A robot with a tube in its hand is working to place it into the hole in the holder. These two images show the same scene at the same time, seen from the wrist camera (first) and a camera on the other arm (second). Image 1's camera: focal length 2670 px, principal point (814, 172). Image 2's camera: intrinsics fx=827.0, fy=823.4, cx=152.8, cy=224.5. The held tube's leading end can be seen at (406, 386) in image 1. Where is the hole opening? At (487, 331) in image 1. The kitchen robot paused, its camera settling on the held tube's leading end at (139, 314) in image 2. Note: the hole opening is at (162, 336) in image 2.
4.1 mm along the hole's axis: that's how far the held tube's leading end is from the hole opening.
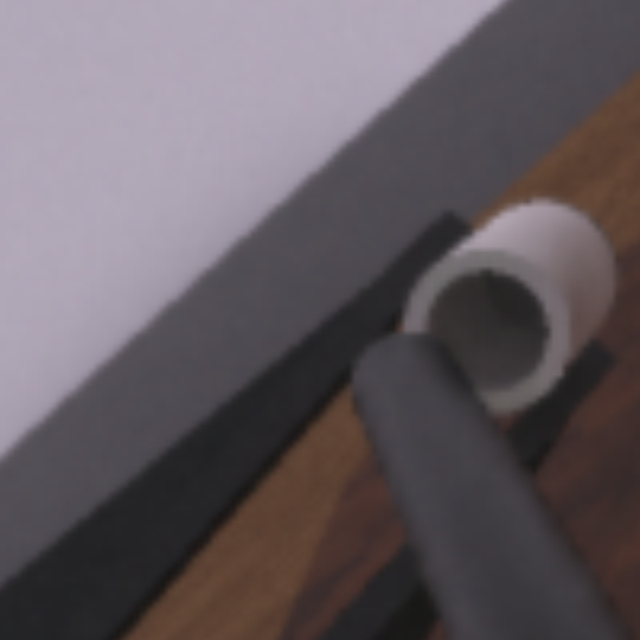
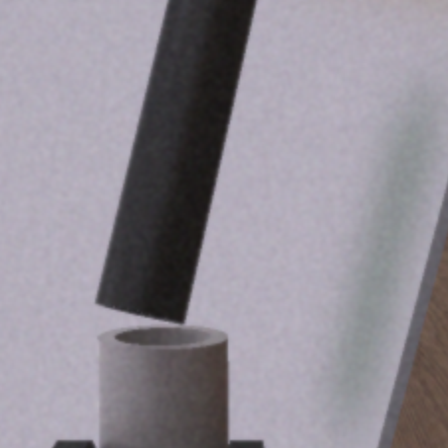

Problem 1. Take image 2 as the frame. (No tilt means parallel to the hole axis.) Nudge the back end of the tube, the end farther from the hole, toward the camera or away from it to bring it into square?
Toward the camera
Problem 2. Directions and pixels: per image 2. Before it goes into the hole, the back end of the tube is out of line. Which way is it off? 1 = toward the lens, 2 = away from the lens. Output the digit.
2
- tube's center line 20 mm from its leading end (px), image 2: (178, 148)
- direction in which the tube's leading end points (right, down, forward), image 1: [-0.25, -0.11, 0.96]
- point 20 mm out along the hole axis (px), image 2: (160, 175)
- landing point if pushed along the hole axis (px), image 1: (416, 377)
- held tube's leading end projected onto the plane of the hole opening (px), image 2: (140, 349)
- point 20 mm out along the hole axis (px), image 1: (444, 374)
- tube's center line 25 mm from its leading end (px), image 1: (435, 441)
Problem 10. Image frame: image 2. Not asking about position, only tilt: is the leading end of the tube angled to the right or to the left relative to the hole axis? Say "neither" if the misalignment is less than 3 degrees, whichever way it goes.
left
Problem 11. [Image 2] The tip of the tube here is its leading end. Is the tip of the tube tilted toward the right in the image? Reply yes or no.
no
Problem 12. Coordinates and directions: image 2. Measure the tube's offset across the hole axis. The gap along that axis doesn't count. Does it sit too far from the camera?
No.
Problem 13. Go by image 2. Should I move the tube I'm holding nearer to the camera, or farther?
I should move it farther.
